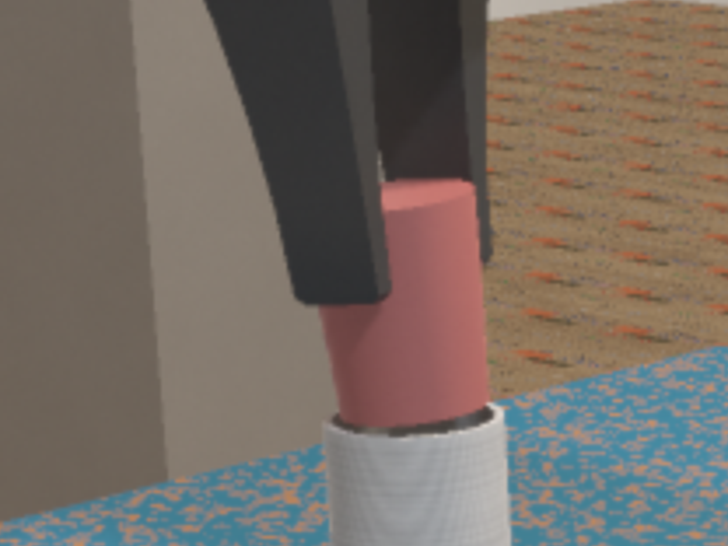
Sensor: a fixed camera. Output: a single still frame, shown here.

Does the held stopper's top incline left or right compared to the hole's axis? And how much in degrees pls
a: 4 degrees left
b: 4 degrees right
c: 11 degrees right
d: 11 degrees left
a
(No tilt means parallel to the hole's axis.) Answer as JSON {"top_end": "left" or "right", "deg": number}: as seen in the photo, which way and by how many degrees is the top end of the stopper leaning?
{"top_end": "left", "deg": 4}
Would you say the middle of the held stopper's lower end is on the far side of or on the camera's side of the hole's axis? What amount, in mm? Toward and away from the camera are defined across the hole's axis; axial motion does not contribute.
Unclear from this view: somewhere between 4.0 mm to the camera's side and 8.0 mm to the far side. A closer look or another angle would help.
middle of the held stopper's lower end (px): [415, 408]
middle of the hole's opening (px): [413, 417]
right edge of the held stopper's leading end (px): [489, 399]
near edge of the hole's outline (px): [415, 436]
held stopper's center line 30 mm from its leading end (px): [393, 245]
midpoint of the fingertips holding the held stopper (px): [397, 285]
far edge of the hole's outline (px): [412, 398]
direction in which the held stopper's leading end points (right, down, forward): [0.07, 0.95, 0.29]
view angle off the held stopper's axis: 77 degrees
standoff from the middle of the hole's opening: 2.0 mm
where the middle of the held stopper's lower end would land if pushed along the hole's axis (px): [415, 418]
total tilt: 4 degrees
